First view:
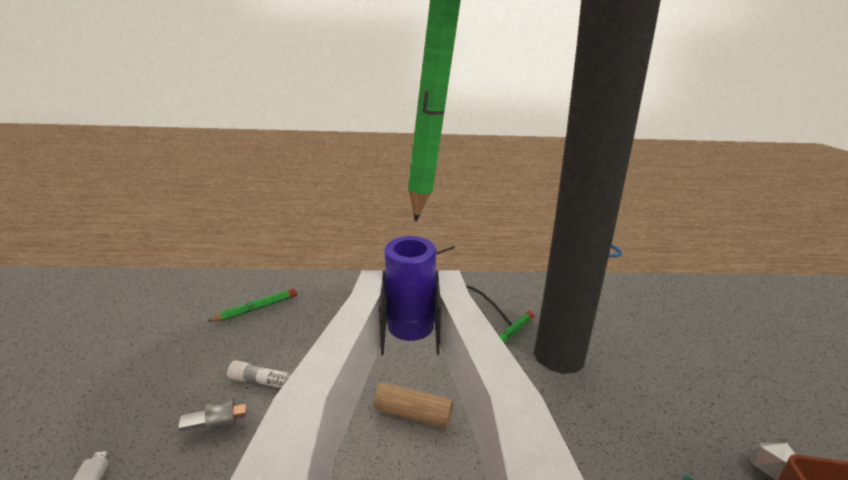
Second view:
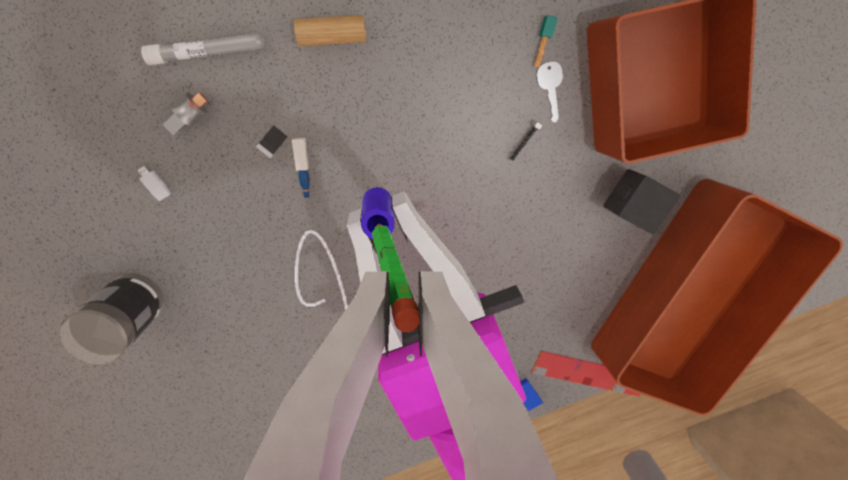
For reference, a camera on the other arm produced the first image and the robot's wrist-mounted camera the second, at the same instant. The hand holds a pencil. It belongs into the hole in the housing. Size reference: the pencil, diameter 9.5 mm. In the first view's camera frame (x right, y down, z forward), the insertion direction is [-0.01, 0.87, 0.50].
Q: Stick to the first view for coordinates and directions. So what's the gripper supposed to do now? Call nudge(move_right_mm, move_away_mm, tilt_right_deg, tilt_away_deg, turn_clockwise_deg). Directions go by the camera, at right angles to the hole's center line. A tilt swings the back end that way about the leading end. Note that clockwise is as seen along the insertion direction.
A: nudge(-2.0, -3.5, -7, 0, 0)
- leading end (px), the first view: (415, 220)
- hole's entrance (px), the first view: (410, 248)
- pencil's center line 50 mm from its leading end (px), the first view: (435, 72)
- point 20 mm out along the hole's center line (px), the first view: (410, 196)
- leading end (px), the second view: (378, 224)
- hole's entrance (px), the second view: (377, 224)
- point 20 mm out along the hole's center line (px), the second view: (377, 240)
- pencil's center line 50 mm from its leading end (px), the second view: (391, 267)
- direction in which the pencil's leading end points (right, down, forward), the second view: [-0.19, -0.38, 0.90]
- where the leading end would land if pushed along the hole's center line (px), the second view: (378, 217)
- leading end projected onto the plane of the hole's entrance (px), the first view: (415, 243)
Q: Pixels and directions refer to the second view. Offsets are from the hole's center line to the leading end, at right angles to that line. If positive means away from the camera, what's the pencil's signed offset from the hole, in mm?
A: -4 mm
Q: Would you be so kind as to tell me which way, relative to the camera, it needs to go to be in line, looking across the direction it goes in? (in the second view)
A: Away from the camera
